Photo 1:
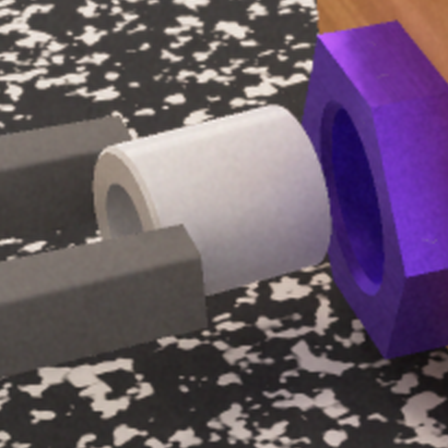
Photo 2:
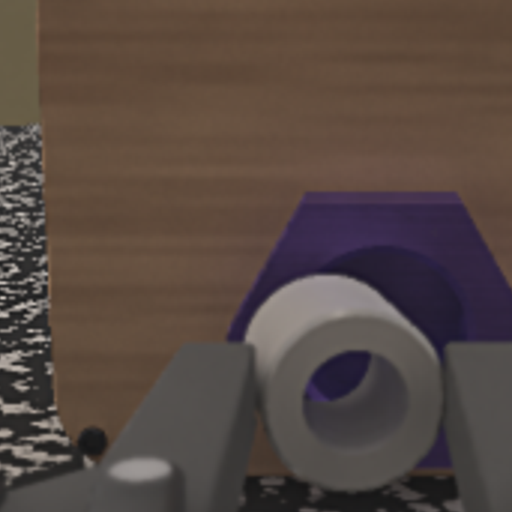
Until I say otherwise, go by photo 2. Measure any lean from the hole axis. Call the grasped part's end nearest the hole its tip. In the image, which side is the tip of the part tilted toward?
Left
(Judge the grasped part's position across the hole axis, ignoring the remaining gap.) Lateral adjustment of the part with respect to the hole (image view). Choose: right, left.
Right
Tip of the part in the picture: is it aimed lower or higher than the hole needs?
lower
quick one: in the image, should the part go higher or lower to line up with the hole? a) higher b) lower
a
